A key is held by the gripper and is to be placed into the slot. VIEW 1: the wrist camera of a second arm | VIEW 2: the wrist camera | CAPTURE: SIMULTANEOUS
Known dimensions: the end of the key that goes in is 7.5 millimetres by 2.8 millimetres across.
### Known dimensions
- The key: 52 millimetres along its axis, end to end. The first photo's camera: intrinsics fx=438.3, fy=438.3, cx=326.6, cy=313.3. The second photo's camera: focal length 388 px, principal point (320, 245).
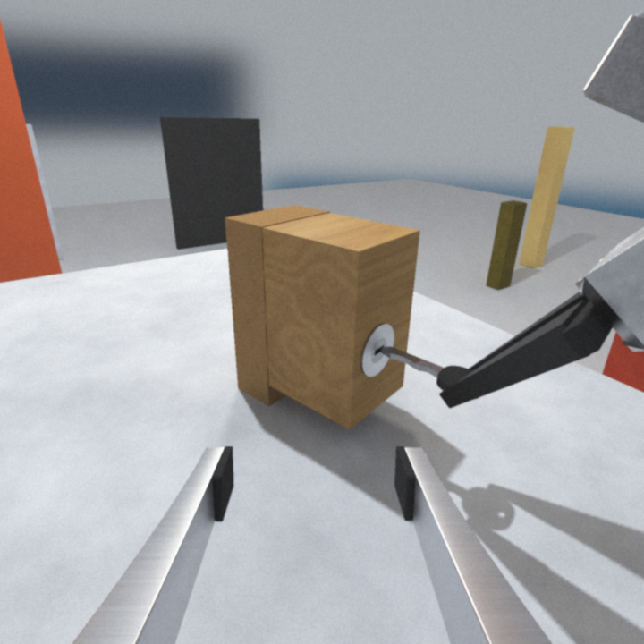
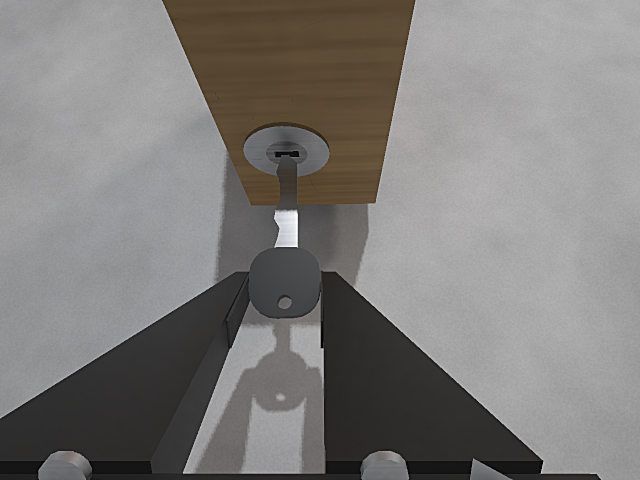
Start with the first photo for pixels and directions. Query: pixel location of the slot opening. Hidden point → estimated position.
(378, 350)

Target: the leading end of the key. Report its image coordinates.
(382, 349)

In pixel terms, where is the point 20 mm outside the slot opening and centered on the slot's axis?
(414, 364)

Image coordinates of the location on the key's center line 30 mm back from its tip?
(437, 372)

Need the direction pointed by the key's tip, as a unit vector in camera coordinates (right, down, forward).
[-0.78, -0.30, 0.54]

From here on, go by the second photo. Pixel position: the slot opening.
(286, 154)

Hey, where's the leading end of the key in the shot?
(285, 157)

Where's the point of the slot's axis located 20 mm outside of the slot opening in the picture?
(284, 208)

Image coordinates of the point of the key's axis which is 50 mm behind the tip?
(285, 311)

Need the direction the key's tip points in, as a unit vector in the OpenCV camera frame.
[-0.03, -0.94, 0.34]

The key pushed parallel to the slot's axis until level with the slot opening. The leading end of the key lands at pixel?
(285, 151)

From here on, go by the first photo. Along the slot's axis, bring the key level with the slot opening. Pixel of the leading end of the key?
(378, 348)

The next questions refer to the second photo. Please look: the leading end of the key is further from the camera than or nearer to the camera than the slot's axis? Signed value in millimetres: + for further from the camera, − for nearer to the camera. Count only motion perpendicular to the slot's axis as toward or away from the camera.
-1.3

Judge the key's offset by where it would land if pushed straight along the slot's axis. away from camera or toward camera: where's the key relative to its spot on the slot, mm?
toward camera, 1.3 mm

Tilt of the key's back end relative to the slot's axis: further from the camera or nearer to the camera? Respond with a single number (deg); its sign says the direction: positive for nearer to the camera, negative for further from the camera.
-2

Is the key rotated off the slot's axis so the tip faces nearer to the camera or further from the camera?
nearer

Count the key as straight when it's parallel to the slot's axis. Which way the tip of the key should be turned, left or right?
It should be turned to the right.

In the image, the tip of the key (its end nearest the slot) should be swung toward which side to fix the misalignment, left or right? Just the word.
right

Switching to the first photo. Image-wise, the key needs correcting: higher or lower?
Lower

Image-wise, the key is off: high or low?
High
